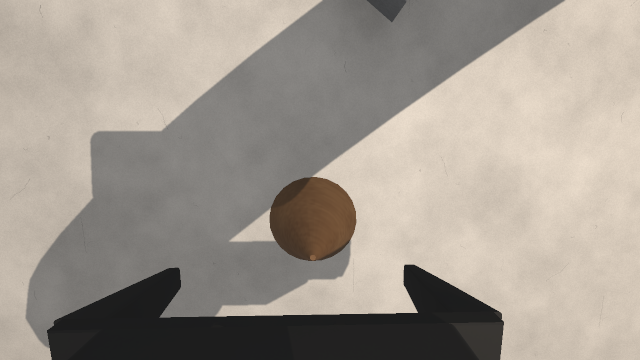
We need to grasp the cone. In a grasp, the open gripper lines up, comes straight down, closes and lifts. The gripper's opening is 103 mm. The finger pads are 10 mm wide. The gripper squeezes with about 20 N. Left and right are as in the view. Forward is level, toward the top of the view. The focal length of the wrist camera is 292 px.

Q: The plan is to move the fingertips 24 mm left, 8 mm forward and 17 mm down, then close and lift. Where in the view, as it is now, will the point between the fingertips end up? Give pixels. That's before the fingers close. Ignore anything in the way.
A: (247, 245)

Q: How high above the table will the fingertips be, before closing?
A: 46 mm

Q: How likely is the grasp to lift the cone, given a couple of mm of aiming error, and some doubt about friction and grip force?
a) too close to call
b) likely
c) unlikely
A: b
